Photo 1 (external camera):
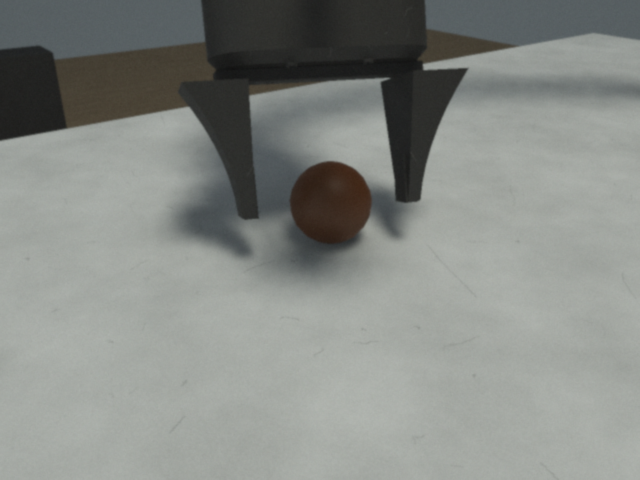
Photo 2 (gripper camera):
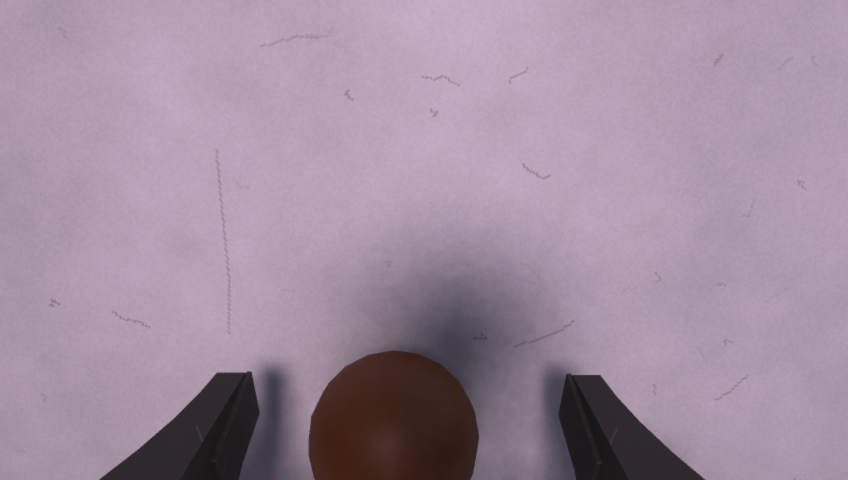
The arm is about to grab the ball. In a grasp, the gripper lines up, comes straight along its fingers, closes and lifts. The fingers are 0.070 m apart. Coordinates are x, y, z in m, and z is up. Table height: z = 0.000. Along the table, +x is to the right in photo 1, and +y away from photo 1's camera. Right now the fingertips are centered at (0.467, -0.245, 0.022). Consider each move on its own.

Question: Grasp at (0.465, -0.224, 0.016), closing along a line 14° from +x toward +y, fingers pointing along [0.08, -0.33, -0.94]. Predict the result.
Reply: It's held firmly, and lifts cleanly.

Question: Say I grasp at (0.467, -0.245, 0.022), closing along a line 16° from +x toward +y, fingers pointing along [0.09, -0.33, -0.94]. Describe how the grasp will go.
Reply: It's held firmly, and lifts cleanly.

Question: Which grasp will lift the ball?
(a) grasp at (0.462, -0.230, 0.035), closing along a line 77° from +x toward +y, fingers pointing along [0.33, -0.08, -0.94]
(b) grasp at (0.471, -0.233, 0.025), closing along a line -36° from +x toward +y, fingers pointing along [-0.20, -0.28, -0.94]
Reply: (b)

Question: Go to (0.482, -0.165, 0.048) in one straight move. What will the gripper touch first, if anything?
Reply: Nothing
